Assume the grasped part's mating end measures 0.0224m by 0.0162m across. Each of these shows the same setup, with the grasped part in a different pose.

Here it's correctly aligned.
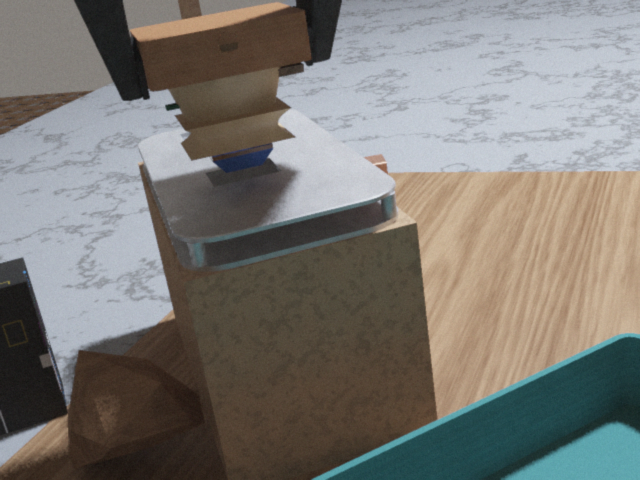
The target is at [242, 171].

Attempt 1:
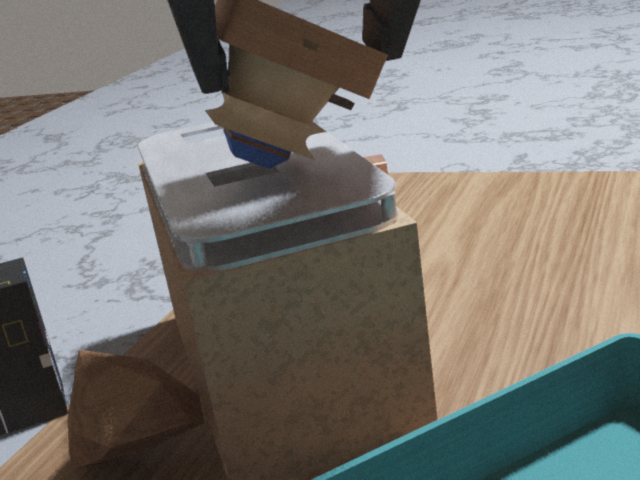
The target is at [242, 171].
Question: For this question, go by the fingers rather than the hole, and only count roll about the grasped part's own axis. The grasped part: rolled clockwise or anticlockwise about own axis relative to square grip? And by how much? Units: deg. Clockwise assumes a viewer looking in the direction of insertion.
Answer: 2° clockwise

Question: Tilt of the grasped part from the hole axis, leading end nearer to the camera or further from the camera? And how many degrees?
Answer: 6° nearer

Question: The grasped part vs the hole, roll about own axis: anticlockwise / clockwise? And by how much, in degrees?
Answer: 2° clockwise

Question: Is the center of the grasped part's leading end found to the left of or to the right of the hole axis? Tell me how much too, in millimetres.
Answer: 3 mm right

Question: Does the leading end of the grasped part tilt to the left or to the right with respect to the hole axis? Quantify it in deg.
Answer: 31° left
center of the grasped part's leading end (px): [249, 159]
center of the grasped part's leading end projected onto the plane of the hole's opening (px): [252, 173]
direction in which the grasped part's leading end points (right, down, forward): [-0.37, 0.90, 0.22]

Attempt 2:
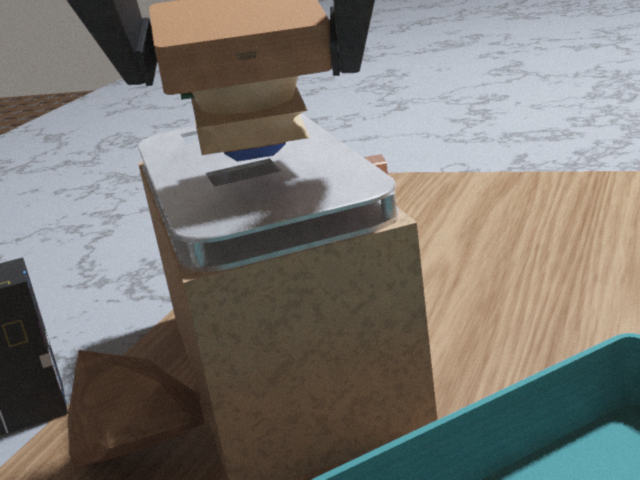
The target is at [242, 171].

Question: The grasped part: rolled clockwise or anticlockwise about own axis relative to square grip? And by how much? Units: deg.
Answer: 15° anticlockwise

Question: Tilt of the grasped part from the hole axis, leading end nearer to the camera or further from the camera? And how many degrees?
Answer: 14° further

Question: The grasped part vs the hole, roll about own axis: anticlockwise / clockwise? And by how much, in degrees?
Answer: 6° clockwise

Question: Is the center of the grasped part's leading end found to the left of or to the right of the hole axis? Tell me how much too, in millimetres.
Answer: 5 mm right

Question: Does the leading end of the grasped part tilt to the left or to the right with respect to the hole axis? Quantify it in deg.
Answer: 3° left
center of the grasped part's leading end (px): [253, 152]
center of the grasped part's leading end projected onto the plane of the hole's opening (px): [256, 169]
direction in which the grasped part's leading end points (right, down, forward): [0.06, 0.80, 0.59]

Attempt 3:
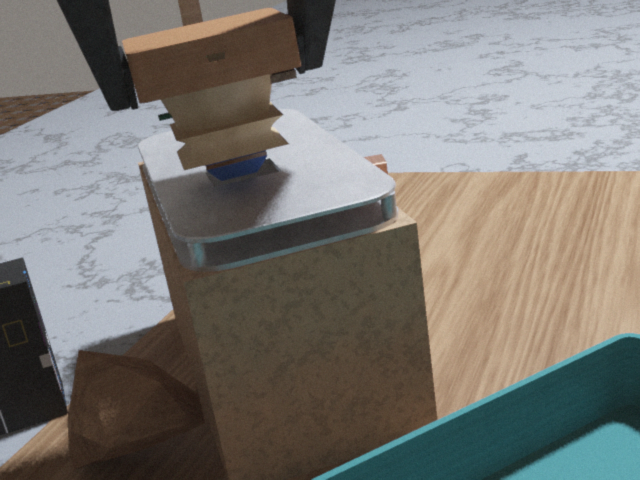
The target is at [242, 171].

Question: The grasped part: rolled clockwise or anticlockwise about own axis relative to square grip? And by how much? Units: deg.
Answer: 4° clockwise

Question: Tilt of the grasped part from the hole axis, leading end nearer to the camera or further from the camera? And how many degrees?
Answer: 0°

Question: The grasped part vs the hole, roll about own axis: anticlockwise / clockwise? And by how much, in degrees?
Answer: 2° clockwise

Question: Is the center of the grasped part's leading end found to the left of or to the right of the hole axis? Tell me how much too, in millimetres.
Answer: 2 mm left

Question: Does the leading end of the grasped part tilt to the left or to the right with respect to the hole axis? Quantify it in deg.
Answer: 2° right
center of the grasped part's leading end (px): [237, 173]
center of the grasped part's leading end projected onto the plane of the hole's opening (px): [237, 174]
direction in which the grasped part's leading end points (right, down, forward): [0.18, 0.90, 0.39]

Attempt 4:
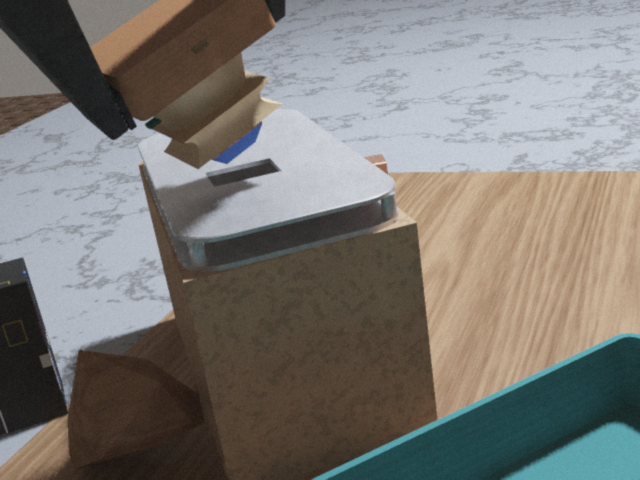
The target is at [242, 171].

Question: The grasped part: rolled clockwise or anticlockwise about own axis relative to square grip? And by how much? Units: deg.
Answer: 0°

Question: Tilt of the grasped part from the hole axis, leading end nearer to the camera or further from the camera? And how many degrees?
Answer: 12° further

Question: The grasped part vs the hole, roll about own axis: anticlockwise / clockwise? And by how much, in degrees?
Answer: 17° anticlockwise

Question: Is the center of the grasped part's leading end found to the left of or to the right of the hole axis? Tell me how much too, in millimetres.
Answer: 2 mm left

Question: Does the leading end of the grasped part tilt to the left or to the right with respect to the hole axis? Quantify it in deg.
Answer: 17° right
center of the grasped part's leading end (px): [234, 150]
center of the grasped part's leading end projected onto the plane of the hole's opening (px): [239, 177]
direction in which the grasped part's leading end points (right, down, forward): [0.38, 0.73, 0.57]

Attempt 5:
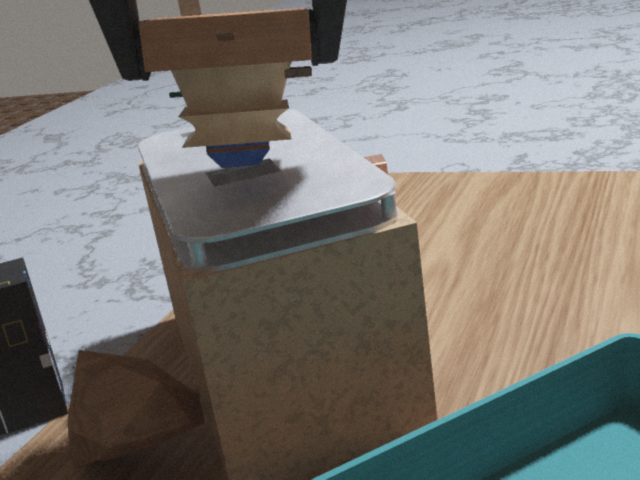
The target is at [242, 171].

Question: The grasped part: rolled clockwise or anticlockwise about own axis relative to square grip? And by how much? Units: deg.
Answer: 0°

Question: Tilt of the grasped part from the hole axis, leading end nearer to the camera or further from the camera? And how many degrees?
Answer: 6° nearer

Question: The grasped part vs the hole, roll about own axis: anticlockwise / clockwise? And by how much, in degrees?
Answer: 13° clockwise

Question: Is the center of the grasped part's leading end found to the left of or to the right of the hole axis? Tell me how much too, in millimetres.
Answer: 0 mm

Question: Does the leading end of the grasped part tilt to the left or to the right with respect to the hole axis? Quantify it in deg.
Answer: 5° left
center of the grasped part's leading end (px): [240, 164]
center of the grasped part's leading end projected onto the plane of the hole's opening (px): [242, 174]
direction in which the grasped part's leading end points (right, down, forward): [0.07, 0.96, 0.29]

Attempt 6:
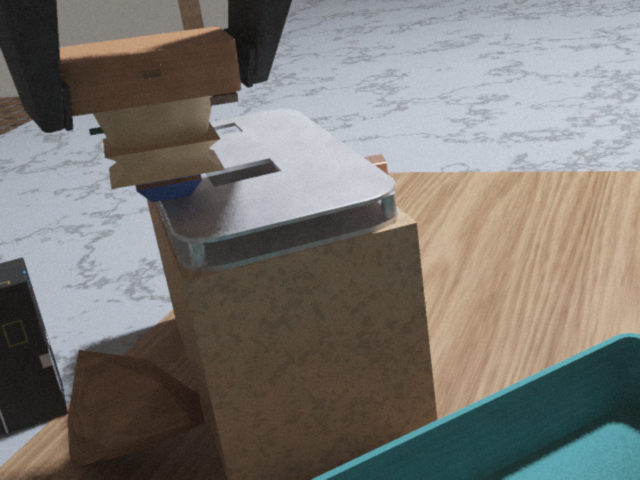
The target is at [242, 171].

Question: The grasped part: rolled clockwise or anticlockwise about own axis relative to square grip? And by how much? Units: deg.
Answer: 22° clockwise

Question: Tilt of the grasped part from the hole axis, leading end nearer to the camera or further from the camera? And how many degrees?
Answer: 0°

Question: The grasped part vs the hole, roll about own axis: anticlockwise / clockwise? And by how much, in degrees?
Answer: 2° clockwise

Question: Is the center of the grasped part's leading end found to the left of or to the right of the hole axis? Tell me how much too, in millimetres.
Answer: 27 mm left

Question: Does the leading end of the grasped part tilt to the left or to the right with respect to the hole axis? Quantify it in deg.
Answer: 3° left
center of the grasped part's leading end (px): [170, 195]
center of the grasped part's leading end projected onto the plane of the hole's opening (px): [170, 196]
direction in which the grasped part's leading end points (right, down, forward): [0.10, 0.92, 0.38]

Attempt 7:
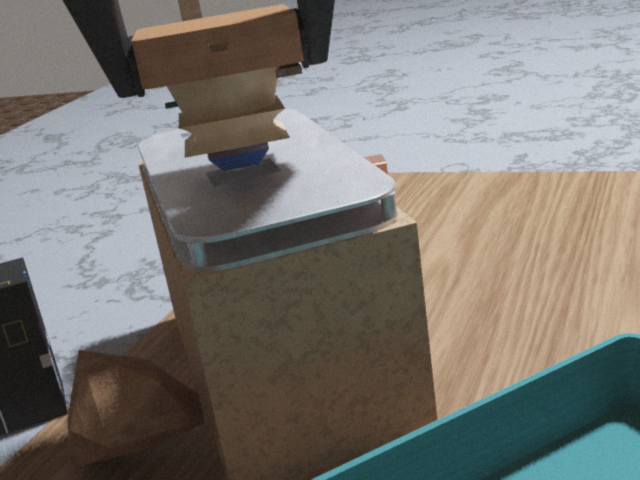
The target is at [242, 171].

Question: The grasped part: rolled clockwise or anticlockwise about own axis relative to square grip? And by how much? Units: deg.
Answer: 2° anticlockwise

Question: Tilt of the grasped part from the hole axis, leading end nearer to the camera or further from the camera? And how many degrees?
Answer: 1° nearer

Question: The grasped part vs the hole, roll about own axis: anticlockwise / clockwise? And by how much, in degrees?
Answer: 8° clockwise

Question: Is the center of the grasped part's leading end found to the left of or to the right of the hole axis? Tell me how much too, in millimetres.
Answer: 0 mm

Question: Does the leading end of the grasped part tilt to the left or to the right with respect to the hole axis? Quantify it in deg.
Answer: 0°
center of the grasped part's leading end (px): [240, 164]
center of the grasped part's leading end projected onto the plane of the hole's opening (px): [241, 168]
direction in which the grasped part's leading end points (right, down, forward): [0.15, 0.92, 0.36]
